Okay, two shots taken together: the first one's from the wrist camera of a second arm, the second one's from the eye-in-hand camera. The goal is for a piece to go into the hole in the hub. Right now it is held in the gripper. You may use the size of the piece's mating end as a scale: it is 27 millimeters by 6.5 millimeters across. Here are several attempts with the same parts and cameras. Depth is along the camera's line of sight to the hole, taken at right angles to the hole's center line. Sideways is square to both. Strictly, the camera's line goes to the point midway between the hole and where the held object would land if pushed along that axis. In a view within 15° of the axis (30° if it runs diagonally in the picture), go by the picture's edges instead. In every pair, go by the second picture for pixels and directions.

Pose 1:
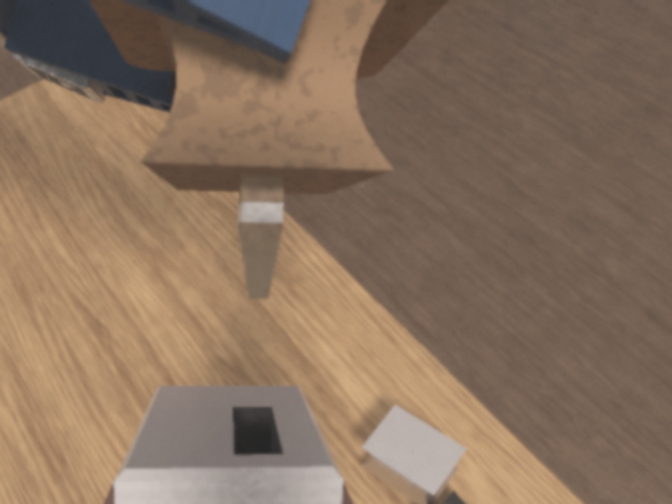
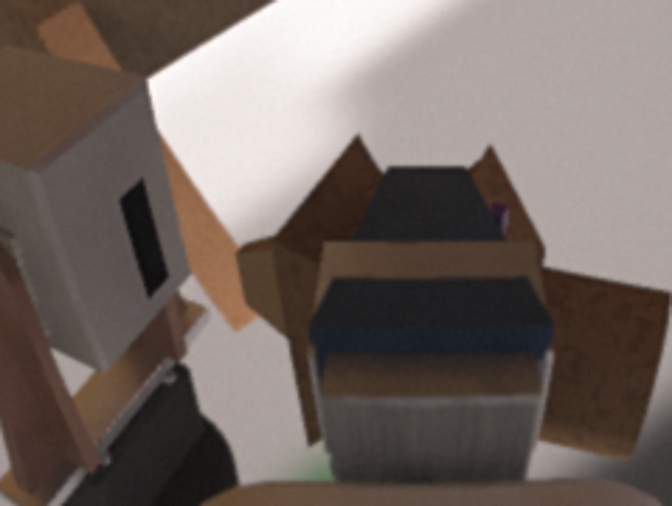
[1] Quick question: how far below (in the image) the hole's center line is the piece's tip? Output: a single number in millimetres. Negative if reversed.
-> 0
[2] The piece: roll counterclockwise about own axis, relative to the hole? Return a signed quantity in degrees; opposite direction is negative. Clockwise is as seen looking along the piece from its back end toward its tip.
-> 0
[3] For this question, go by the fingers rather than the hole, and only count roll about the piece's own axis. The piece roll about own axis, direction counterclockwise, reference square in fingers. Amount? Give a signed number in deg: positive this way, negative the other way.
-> 0
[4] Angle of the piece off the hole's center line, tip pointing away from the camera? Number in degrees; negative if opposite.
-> 0
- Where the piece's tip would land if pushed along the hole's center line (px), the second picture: [145, 240]
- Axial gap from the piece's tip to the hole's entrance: 26 mm

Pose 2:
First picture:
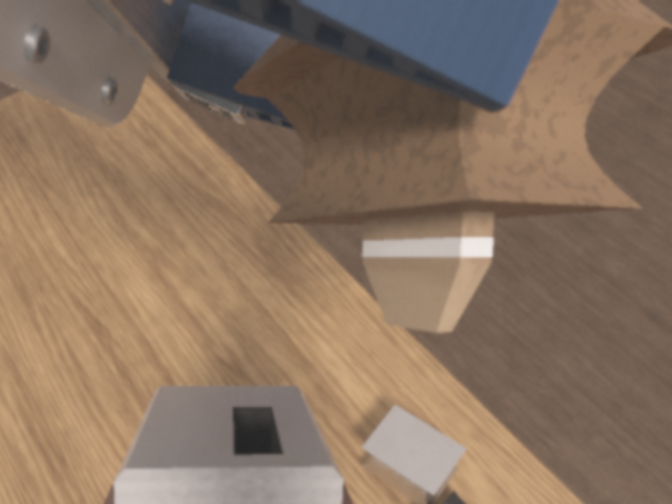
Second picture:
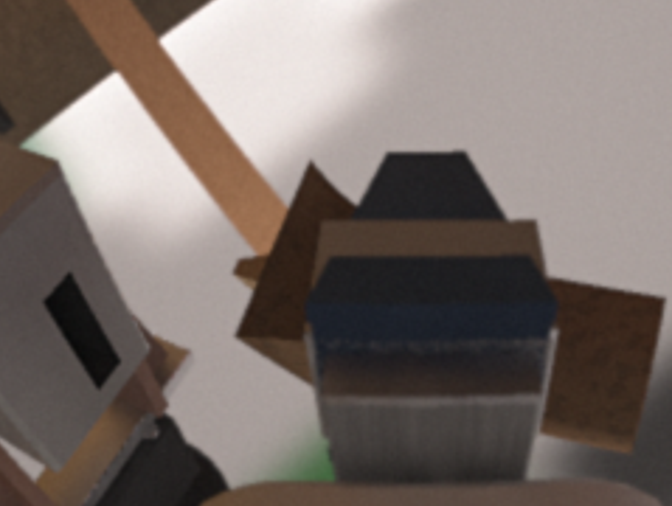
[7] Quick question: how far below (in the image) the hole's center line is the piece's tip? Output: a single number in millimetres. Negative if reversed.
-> -23
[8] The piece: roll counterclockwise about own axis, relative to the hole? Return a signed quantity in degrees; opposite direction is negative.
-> 22
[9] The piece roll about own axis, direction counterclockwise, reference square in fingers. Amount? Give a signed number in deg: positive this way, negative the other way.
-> 28
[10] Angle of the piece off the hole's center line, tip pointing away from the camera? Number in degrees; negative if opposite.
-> 3
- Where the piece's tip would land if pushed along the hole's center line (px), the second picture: [171, 253]
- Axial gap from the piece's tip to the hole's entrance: 21 mm
